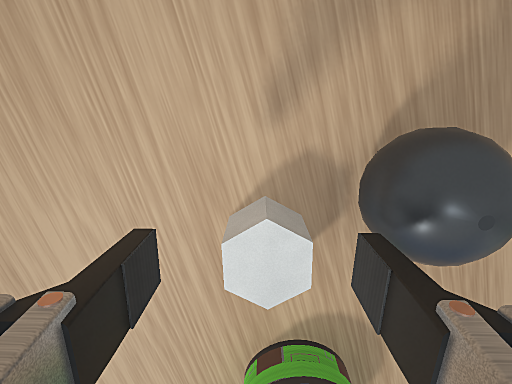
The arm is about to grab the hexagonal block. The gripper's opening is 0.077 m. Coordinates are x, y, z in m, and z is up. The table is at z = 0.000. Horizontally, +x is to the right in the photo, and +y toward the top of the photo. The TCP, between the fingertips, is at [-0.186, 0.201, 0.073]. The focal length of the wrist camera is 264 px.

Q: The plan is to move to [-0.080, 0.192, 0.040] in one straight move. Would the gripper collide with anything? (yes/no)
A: yes

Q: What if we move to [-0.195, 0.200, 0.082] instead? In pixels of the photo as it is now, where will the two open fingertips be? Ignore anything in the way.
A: [126, 272] and [339, 276]

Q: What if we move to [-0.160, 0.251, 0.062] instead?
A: [224, 124] and [428, 128]

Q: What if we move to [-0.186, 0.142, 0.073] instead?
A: [172, 370] and [340, 374]

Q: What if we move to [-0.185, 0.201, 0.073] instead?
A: [162, 256] and [357, 260]

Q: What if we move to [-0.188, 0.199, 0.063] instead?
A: [164, 249] and [342, 253]

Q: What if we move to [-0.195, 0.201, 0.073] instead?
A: [138, 255] and [333, 259]

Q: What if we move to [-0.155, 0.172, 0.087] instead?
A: [236, 346] and [443, 351]

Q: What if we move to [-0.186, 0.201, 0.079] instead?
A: [152, 265] and [360, 269]
